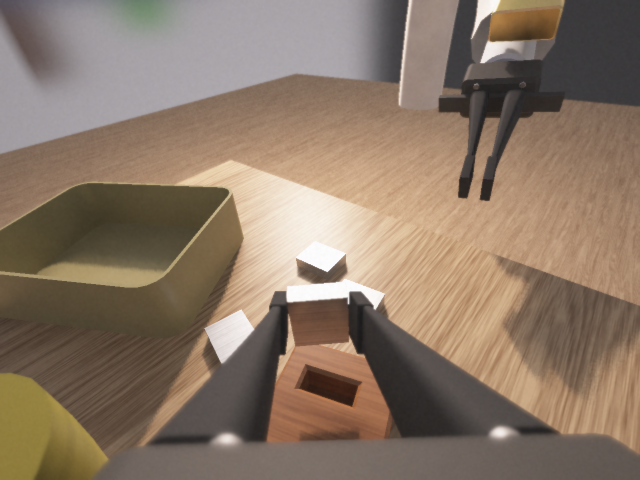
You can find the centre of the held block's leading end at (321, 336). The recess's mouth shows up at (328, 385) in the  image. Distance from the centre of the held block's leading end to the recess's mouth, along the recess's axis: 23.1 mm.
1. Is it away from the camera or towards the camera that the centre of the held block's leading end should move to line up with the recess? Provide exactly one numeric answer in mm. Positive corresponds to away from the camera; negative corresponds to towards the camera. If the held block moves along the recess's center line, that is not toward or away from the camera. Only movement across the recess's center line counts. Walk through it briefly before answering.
Leading end at (321, 336), recess at (328, 385)
Gap along the axis ≈ 23.1 mm
Pushed straight in, it lands at (324, 363)
Its miss has a component of 21.9 px away from the camera
Scale that way ≈ 1.82 px/mm
Offset = 21.9 / 1.82 = 12.0 mm
Answer: -12.0
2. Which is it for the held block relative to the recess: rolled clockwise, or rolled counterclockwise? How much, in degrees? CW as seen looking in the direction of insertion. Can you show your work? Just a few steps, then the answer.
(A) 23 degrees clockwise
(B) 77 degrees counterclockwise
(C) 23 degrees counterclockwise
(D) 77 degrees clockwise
Across its leading end, its midline runs from (295, 338) to (348, 334)
Matched to the recess, that would run from (297, 330) to (347, 343)
So it's rolled about 23° counterclockwise
Answer: C
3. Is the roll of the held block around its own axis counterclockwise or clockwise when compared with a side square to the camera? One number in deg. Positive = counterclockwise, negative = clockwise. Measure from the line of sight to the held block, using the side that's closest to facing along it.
-3
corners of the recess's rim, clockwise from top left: (307, 367), (358, 384), (352, 405), (298, 386)
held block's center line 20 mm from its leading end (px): (318, 309)
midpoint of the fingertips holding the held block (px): (318, 312)
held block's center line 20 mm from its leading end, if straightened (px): (319, 308)
